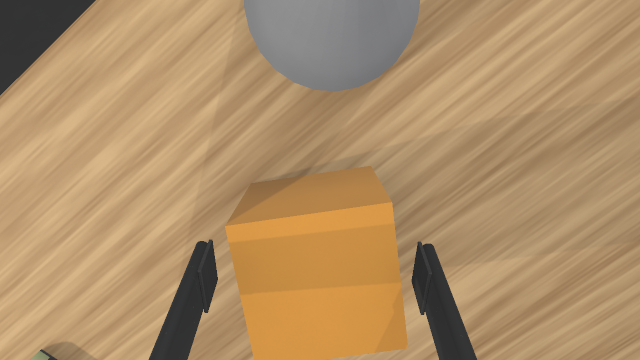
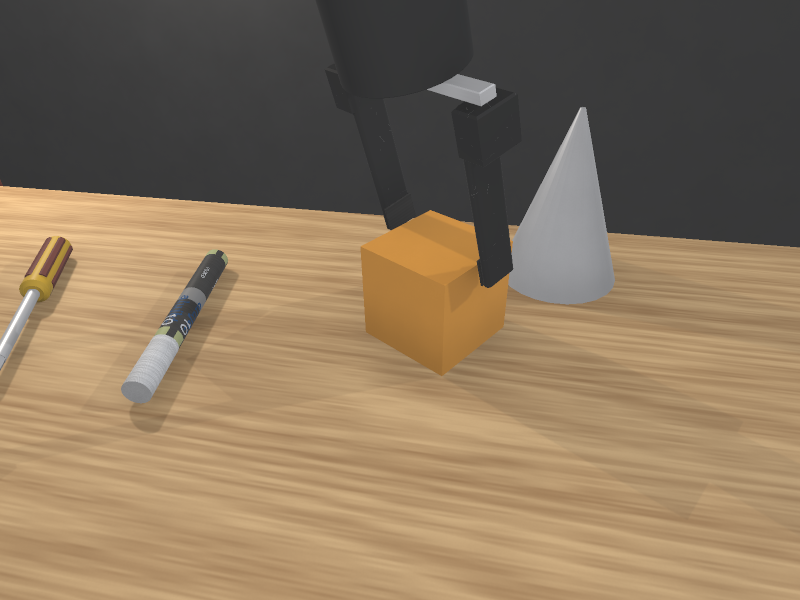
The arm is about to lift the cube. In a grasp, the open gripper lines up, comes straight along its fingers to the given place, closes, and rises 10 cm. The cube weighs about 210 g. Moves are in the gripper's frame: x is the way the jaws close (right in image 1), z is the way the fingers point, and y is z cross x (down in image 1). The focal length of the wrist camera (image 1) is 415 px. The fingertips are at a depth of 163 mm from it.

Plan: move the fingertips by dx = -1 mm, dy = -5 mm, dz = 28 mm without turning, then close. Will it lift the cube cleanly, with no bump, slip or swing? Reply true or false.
true
